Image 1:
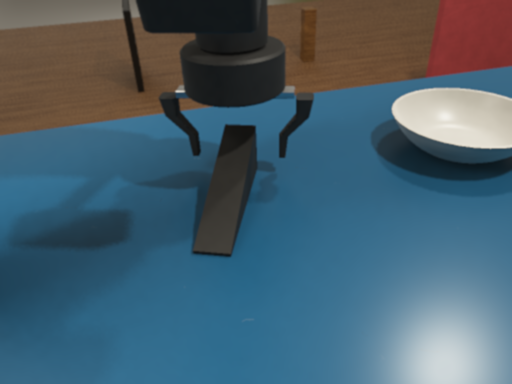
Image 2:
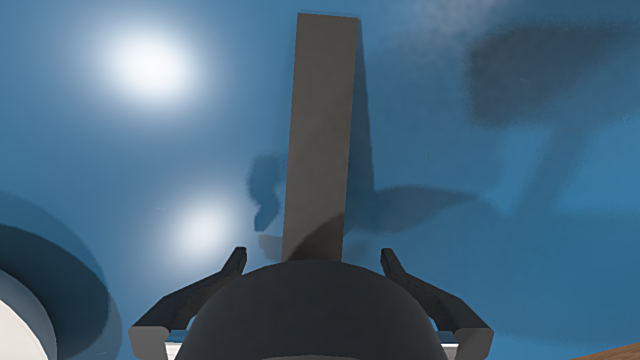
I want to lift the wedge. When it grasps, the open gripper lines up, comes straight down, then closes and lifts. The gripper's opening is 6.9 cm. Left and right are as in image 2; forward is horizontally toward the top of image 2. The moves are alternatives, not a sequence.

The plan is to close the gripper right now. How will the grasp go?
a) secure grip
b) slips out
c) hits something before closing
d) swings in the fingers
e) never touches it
a

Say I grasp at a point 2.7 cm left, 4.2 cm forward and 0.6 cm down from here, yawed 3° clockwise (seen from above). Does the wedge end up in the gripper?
No.

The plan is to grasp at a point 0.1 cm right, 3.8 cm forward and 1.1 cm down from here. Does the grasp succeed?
Yes

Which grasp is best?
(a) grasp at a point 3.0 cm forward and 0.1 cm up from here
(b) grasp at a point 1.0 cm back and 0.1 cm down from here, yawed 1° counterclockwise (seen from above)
(a)

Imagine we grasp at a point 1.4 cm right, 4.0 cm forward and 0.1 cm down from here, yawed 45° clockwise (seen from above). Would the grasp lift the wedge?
No.

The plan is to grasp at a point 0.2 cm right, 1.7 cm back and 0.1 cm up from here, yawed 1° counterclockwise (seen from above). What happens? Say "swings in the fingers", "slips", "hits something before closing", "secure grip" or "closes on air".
closes on air

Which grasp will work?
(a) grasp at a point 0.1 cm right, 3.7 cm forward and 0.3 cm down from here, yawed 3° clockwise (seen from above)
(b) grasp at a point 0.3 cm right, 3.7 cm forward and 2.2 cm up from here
(a)

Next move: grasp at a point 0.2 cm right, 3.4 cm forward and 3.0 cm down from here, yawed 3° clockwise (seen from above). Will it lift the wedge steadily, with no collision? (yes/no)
no
